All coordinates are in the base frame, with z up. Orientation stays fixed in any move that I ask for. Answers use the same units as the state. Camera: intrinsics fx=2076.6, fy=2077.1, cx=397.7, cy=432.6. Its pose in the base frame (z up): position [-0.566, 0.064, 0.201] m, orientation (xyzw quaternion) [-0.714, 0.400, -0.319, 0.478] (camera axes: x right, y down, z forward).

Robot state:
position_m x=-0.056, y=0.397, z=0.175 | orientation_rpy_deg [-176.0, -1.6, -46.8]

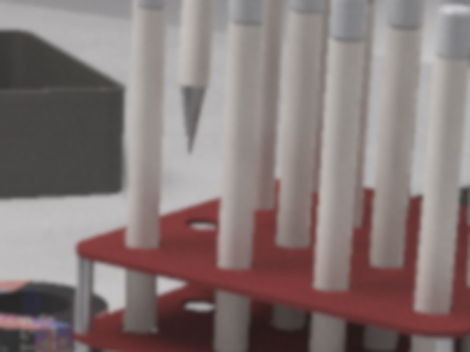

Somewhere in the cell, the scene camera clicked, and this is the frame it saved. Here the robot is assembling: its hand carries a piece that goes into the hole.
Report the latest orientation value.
[-176.0, -1.6, -46.8]
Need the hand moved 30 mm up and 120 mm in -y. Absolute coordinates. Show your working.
Now at x=-0.056, y=0.397, z=0.175
Move by x=0.000, y=-0.120, z=0.030
x: -0.056 + 0.000 = -0.056
y: 0.397 - 0.120 = 0.277
z: 0.175 + 0.030 = 0.205
Final answer: x=-0.056, y=0.277, z=0.205
